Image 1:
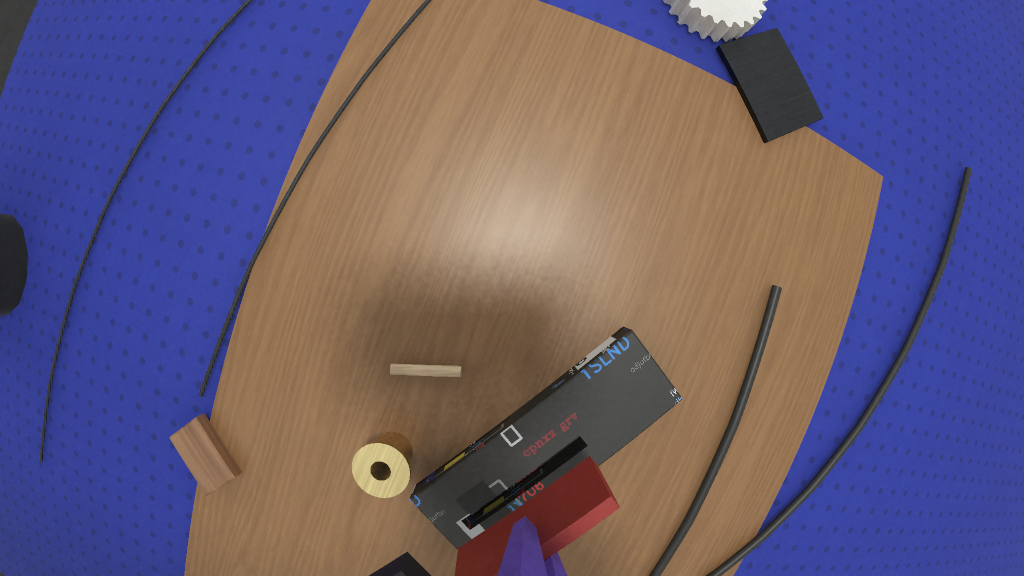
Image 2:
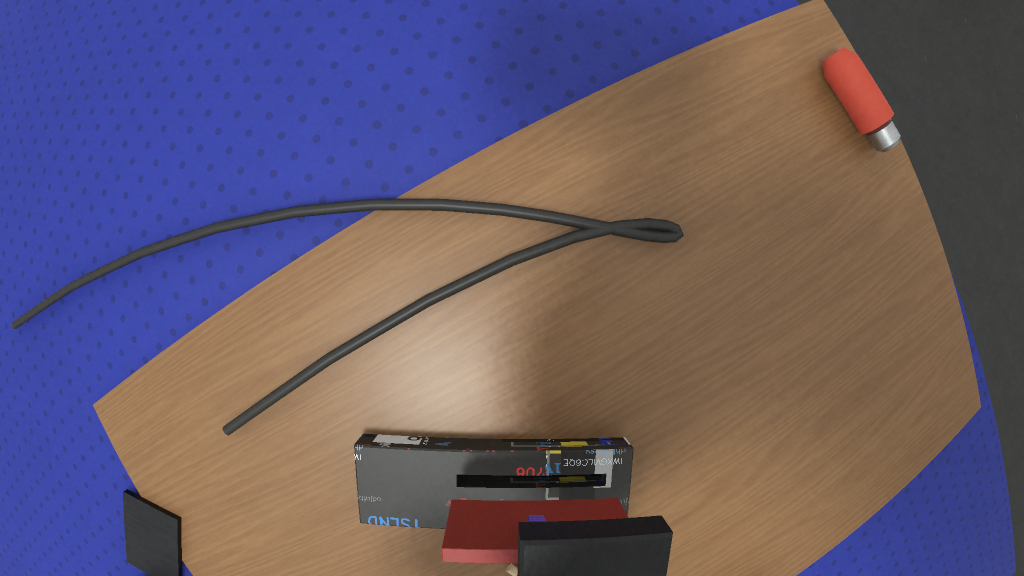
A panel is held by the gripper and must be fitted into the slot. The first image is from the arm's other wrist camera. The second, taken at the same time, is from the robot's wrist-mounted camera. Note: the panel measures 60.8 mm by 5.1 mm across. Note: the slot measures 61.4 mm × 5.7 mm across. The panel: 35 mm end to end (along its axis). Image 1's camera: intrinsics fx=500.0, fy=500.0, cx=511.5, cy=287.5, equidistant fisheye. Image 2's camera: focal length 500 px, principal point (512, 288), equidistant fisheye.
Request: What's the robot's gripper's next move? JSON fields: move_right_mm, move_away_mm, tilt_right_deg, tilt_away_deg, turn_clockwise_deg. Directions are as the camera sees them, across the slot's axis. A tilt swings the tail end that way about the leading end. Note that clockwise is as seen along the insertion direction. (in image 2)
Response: {"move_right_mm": 0.2, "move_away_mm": -0.1, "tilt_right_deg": 0, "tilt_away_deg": 0, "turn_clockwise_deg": 0}
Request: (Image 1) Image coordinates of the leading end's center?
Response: (526, 509)
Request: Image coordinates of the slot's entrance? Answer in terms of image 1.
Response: (523, 485)
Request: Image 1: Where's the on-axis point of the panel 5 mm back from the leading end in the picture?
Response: (527, 515)
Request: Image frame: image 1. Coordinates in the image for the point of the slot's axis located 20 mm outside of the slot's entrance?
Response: (525, 506)
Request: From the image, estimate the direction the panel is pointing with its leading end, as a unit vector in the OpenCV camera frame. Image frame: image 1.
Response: [-0.03, -0.02, 1.00]
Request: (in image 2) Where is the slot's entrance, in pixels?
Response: (532, 481)
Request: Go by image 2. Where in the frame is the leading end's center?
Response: (535, 506)
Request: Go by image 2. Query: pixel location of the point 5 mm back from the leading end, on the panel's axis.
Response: (536, 512)
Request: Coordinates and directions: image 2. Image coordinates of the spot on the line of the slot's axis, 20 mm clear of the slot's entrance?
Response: (535, 502)
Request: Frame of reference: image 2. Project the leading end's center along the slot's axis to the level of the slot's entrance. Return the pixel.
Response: (531, 481)
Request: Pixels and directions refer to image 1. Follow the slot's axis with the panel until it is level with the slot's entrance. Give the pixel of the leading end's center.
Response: (523, 484)
